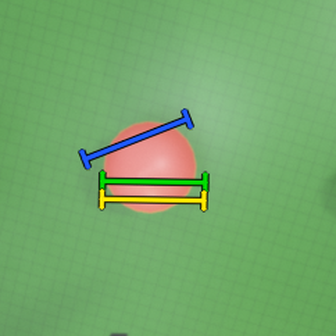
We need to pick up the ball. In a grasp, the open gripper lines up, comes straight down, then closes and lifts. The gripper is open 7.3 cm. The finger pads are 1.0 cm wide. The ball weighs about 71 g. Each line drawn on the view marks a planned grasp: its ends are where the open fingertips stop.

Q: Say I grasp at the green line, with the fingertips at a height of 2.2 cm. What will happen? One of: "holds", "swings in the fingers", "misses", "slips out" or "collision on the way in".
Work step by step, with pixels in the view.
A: Open fingertips: (102, 181) and (205, 182)
Way in: clear.
The fingers overlap it by 3.8 cm from their tips.
Width at the pads: 5.9 cm
Once gripped, the pads press on it about 10° from head-on.
Weight: about 71 g
Center of mass: (150, 166), 1.2 cm horizontally from the middle of where it's gripped
The pads can hold that.
Answer: holds
